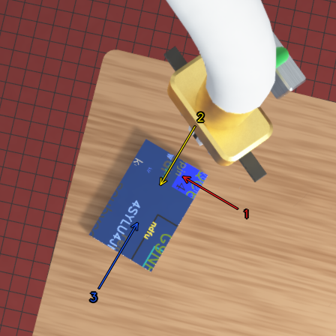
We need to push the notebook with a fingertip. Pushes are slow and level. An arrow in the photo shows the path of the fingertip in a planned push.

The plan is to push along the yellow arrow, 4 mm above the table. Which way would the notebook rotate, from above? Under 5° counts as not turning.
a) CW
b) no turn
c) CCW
b

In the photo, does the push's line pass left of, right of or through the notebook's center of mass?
Through it

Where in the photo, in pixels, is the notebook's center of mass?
(148, 205)

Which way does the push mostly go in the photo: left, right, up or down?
down

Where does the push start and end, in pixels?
From (195, 126) to (160, 184)
